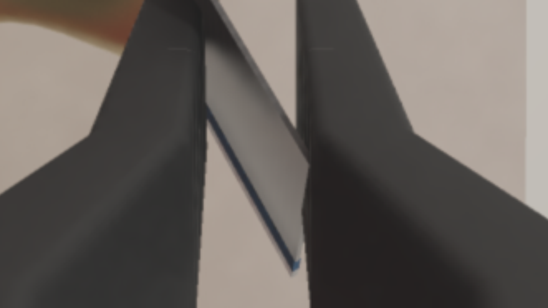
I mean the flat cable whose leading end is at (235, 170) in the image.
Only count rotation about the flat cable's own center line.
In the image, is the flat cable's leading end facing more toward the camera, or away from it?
Away

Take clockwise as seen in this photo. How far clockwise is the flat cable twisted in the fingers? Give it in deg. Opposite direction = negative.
-29

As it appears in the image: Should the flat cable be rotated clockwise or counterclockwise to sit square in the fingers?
Clockwise
